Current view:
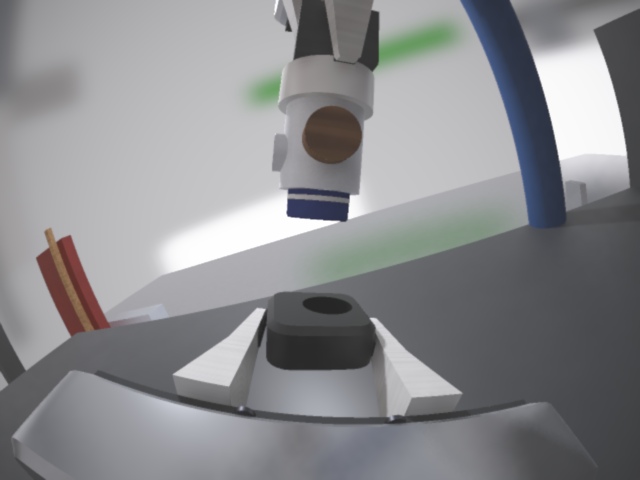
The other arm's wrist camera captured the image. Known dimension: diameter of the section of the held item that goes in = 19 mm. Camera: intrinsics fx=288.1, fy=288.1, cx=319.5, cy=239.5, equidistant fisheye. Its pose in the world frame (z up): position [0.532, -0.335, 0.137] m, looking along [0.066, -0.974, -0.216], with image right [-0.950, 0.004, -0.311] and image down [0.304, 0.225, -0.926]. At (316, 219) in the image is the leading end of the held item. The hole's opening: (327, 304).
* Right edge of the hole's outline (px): (352, 306)
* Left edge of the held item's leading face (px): (287, 216)
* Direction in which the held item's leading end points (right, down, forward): [-0.08, 0.99, 0.11]
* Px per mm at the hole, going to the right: 2.5
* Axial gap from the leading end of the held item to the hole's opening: 3.45 cm
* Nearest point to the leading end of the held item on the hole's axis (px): (335, 217)
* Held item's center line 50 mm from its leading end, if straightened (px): (330, 66)
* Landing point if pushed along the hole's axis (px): (308, 324)
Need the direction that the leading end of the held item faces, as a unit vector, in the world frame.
[0.38, 0.12, -0.92]
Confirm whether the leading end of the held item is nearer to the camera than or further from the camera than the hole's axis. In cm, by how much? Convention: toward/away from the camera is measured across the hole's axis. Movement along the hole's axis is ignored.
Nearer, 2.01 cm
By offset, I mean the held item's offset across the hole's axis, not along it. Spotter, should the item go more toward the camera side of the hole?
No
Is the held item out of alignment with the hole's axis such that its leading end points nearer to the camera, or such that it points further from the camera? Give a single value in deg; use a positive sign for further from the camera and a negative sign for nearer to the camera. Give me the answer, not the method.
-2
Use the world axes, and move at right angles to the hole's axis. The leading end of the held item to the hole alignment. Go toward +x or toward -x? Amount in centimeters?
-x, 0.57 cm
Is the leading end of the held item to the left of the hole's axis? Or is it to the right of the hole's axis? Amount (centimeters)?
Left, 0.61 cm
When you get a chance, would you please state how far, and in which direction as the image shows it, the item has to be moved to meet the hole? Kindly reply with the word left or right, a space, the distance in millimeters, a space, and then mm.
right 6.1 mm
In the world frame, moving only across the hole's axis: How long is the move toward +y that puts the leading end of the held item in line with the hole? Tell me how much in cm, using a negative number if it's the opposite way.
-1.98
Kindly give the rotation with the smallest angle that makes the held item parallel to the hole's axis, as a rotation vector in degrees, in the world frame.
[-1, 0, -1]
